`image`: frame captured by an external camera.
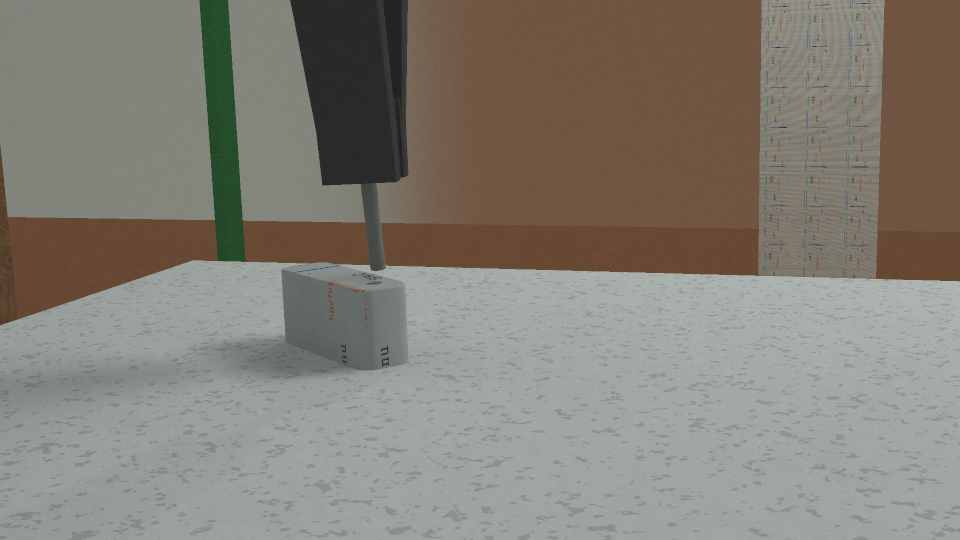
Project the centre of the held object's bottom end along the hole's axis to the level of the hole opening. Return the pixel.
(378, 276)
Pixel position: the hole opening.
(372, 282)
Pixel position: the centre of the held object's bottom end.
(378, 268)
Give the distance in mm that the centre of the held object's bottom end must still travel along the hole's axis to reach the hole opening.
2.3 mm
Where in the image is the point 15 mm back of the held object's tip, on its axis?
(372, 220)
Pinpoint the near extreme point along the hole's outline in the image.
(372, 284)
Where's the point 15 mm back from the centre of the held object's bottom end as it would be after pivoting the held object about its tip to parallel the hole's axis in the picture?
(375, 219)
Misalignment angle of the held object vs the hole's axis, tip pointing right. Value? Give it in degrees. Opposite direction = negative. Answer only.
+3.6
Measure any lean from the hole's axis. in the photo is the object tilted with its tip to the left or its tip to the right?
right
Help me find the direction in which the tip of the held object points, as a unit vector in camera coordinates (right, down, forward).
[0.08, 0.96, 0.28]
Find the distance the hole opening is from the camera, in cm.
35.7 cm
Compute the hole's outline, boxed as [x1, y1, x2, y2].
[363, 281, 380, 284]
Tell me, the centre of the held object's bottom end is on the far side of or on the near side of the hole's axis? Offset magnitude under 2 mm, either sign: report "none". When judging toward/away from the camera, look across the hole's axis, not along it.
far side
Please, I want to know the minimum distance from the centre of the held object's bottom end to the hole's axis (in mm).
10.4
